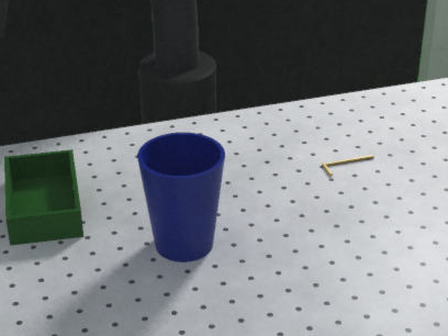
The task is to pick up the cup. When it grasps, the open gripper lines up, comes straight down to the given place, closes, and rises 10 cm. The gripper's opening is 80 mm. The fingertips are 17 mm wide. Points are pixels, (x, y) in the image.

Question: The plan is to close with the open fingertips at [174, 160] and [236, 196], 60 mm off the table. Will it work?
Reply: Yes
